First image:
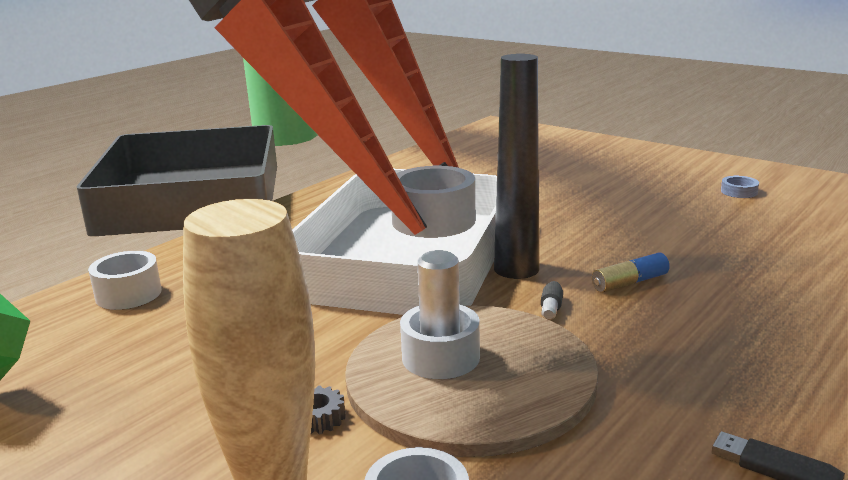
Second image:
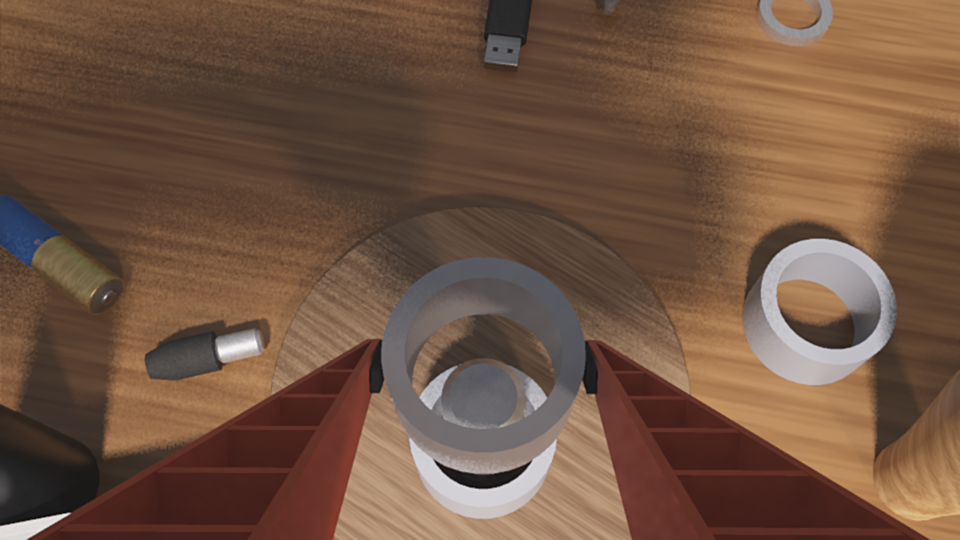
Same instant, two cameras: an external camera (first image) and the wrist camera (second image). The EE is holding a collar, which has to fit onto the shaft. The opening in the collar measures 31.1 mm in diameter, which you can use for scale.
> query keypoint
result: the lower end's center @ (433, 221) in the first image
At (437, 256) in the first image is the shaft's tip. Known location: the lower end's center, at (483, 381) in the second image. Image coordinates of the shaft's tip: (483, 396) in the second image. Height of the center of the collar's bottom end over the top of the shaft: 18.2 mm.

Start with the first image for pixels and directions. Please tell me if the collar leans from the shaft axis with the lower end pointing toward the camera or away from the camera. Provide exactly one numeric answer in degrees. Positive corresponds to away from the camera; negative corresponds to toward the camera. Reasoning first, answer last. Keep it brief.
If it were straight, the collar would be seen about 68° from end-on
It's seen about 68° from end-on
Its upper end leans 68 - 68 = 0°
Final answer: 0

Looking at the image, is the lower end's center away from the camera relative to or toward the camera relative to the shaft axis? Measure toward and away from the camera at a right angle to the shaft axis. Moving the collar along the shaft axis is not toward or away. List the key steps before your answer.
The first image: lower end at (433, 221), shaft at (437, 256)
The second image: lower end at (483, 381), shaft at (483, 396)
Let g be the gap along the axis, d the offset away from the first image's camera, and s the offset to the right in the first image
s ≈ -1.4 mm
In the first image it looks 16.8 mm out along the axis: 0.91 g + 0.42 d = 16.8
In the second image it looks 0.0 mm across the axis (right is positive): -0.88 d - 0.47 s = 0.0
Solving: g = 18.1 mm, d = 0.7 mm
Final answer: Away
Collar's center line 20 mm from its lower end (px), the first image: (432, 182)
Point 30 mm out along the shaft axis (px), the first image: (436, 199)
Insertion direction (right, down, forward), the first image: [0.03, 0.92, 0.40]
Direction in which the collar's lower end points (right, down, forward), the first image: [0.04, 0.92, 0.39]
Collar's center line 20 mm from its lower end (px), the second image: (483, 353)
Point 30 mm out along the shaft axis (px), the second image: (483, 357)
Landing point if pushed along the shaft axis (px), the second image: (483, 402)
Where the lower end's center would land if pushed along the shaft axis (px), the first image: (435, 256)
